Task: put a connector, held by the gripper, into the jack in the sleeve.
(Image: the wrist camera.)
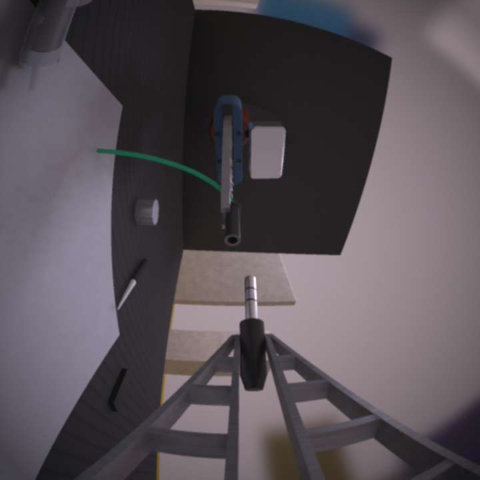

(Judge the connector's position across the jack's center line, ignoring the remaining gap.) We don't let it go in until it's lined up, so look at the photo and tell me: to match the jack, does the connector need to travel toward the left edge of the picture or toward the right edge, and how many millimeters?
Toward the left edge, 9.7 mm
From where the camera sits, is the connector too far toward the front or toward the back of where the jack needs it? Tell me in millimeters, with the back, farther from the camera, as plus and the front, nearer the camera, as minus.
+7.5 mm
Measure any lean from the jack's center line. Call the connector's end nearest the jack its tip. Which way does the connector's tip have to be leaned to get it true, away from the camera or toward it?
Toward
